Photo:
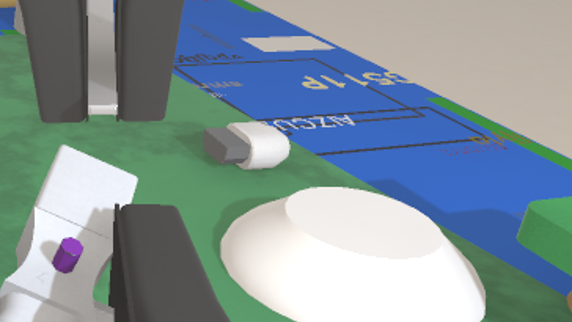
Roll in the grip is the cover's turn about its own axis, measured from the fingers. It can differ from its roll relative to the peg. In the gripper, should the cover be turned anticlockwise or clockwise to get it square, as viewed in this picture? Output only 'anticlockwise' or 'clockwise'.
anticlockwise

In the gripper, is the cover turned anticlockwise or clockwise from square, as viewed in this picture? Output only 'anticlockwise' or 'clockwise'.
clockwise

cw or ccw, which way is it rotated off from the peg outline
cw

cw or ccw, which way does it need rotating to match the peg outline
ccw

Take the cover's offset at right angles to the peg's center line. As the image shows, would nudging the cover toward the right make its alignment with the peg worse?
No

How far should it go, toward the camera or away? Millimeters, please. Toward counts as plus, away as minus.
-5 mm

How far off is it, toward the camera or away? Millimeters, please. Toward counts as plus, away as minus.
+5 mm

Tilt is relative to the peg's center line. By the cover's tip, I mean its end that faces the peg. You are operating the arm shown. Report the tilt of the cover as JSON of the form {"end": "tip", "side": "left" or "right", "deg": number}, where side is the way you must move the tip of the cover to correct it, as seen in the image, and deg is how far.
{"end": "tip", "side": "left", "deg": 13}
